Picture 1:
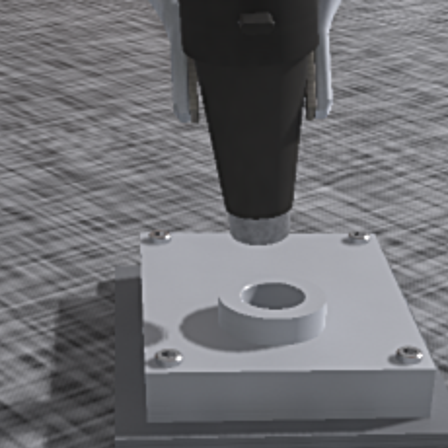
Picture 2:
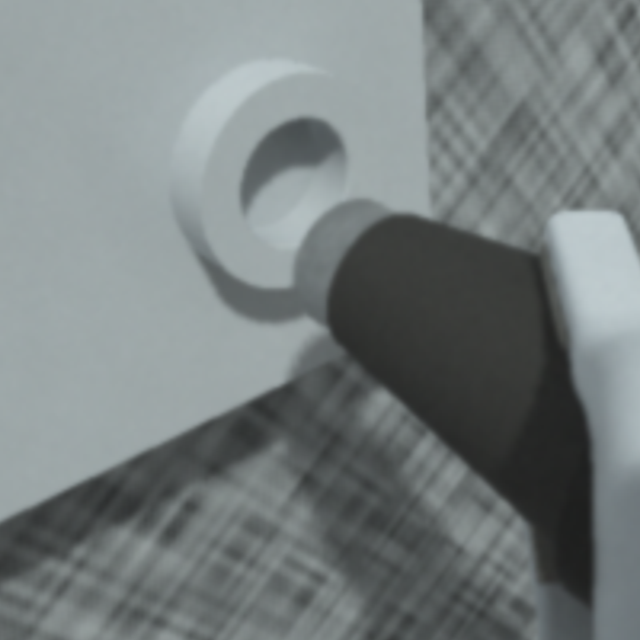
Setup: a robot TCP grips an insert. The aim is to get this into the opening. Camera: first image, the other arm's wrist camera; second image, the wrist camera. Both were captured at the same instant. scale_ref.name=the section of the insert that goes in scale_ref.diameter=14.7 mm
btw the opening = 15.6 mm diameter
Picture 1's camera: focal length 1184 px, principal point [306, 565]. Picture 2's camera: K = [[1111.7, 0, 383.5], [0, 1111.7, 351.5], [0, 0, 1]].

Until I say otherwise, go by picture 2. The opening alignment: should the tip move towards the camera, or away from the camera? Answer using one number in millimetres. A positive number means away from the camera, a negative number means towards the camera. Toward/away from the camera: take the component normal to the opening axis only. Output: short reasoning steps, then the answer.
Picture 2: tip at [341, 258], opening at [297, 183]
Picture 1: tip at [260, 232], opening at [272, 295]
Let g be the gap along the axis, d the offset away from picture 2's camera, and s the offset downward in picture 2
s ≈ 5.2 mm
In picture 2 it looks 7.9 mm out along the axis: 0.64 g + 0.77 d - 0.02 s = 7.9
In picture 1 it looks 14.6 mm out along the axis: 0.91 g - 0.33 d + 0.23 s = 14.6
Solving: g = 14.2 mm, d = -1.4 mm
Final answer: 1.4
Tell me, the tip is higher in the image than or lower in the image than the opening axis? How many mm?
lower, 5.2 mm
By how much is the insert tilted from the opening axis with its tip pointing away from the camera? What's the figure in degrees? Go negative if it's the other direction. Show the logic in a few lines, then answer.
Tip at [341, 258]
30 mm back along its center line: [549, 382]
If it were straight, that would be at [539, 368]
The difference has a component of 17.3 px away from the camera
At about 6.13 px/mm, that's 17.3 / 6.13 = 2.8 mm
Its tail end leans asin(2.8 / 30) = 5° that way, so its tip points towards the camera
Final answer: -5
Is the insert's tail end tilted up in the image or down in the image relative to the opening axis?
down
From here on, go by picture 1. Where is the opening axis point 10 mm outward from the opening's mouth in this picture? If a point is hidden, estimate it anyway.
[274, 256]
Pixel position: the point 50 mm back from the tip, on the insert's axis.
[248, 12]
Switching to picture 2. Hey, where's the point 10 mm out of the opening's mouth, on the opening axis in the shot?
[348, 209]
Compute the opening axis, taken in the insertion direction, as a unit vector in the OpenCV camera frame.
[-0.63, -0.39, 0.67]
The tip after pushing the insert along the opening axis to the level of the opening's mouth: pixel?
[269, 218]
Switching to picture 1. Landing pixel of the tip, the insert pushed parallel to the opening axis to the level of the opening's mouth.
[258, 288]
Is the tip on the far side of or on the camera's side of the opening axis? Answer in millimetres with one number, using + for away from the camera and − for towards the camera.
4.1
